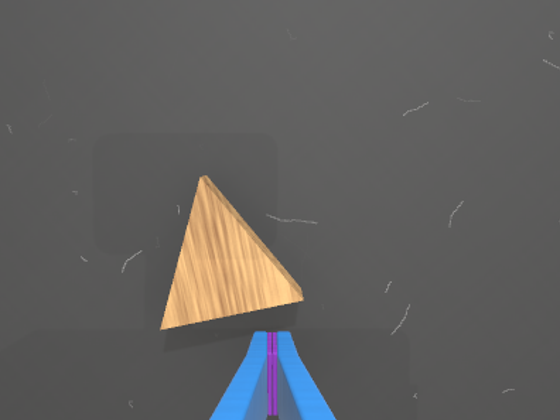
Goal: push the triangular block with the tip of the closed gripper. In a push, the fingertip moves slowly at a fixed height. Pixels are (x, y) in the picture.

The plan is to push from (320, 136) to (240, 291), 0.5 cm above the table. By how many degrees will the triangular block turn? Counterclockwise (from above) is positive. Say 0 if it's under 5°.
-39
